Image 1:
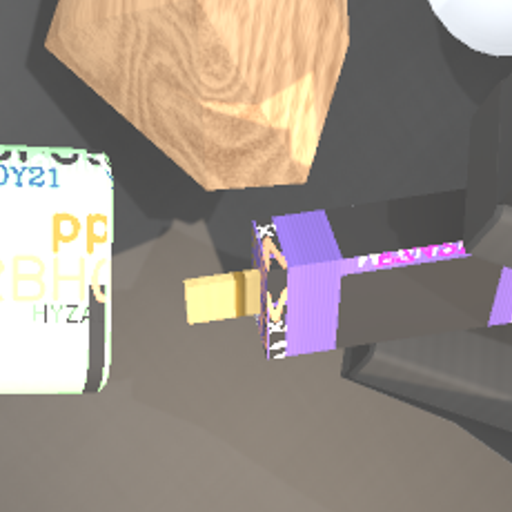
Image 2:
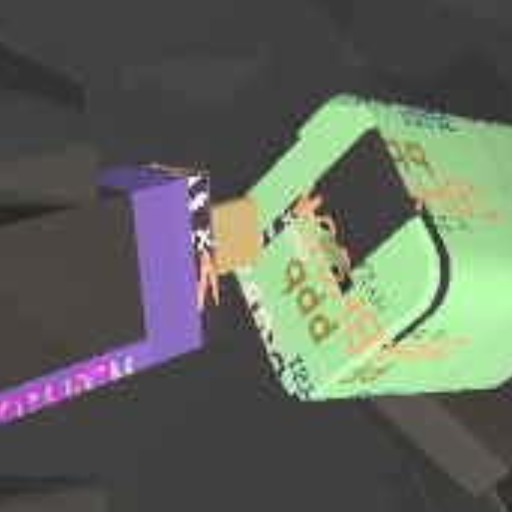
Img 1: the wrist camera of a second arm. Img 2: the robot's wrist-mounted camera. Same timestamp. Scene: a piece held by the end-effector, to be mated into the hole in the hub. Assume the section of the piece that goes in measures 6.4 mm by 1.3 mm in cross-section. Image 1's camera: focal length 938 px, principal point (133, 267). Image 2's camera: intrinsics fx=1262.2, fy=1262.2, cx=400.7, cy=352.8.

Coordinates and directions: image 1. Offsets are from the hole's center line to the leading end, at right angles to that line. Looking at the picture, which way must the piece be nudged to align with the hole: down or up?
Up

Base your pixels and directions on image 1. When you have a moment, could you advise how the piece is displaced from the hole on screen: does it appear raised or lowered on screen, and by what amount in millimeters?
Lowered, 1.9 mm

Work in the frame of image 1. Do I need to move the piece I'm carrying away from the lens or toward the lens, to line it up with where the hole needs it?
I need to move it toward the lens.

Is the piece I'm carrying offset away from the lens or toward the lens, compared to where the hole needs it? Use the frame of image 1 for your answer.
It's offset away from the lens.

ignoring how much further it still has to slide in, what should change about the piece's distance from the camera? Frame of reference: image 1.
make it closer

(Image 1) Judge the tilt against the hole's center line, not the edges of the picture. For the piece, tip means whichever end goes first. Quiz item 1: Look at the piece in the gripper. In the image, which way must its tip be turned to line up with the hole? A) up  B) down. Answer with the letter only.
A

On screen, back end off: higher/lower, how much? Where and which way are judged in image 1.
Higher, 9°

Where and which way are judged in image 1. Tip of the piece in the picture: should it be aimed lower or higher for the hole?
higher

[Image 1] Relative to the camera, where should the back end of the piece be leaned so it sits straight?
Away from the camera

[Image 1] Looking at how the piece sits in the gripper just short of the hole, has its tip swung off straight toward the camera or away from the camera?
Its tip has swung 13° away from the camera.
